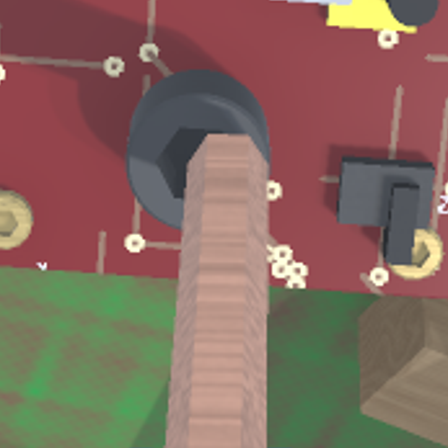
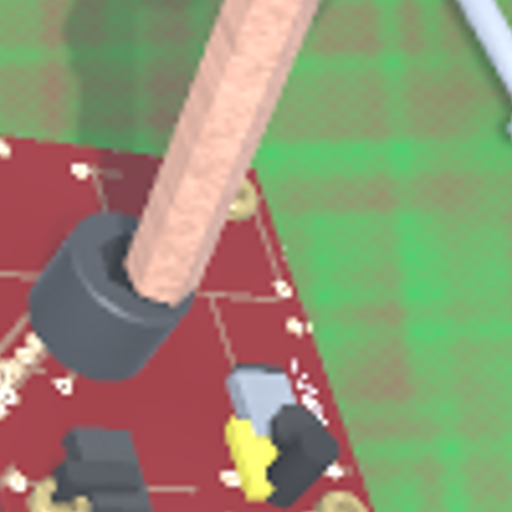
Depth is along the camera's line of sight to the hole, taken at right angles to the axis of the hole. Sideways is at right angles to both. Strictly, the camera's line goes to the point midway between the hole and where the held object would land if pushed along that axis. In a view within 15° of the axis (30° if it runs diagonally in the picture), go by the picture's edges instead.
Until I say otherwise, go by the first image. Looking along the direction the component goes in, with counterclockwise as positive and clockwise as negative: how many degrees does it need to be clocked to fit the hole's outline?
-5°
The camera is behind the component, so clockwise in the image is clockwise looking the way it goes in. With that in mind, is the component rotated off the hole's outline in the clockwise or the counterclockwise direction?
It's rotated off in the counterclockwise direction.
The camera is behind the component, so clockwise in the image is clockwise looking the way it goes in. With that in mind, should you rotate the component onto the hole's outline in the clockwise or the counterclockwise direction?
Rotate it in the clockwise direction.
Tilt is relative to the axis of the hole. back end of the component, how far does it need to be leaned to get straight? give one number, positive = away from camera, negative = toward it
-14°
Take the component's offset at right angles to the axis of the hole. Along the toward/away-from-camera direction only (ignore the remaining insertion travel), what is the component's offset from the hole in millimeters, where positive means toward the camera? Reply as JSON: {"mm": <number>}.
{"mm": 0.8}
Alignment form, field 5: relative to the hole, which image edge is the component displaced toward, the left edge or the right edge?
Right edge
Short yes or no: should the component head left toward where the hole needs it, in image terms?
Yes
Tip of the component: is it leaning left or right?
Right.
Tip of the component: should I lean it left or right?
Left.
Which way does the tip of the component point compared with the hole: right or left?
Right
